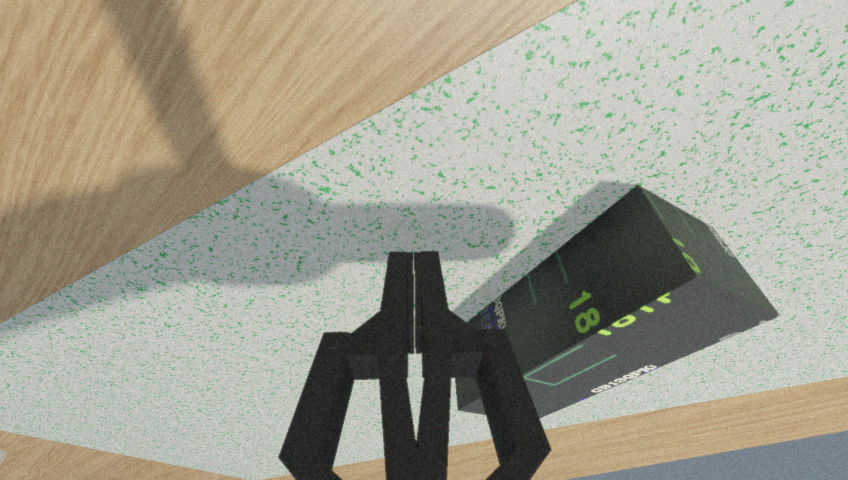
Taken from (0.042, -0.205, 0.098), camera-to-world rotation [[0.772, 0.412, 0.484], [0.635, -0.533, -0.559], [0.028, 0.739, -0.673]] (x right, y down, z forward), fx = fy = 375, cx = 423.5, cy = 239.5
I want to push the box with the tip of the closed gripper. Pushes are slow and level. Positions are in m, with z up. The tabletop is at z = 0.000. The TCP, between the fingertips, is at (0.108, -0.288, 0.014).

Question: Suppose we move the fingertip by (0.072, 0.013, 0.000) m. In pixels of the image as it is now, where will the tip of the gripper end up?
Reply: (563, 315)

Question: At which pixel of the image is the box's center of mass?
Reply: (572, 327)

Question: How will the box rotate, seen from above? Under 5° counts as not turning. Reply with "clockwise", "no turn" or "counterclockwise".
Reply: no turn

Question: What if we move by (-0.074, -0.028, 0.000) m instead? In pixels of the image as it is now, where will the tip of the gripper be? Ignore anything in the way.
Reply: (165, 220)

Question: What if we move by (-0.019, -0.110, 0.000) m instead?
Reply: (245, 361)

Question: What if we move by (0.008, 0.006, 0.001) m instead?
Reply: (443, 269)

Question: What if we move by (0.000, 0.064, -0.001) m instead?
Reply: (563, 146)

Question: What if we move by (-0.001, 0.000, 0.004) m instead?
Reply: (410, 275)

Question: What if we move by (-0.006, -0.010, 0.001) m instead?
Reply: (385, 276)

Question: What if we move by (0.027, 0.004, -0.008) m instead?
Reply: (471, 272)

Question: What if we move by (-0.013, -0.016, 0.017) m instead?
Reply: (353, 316)
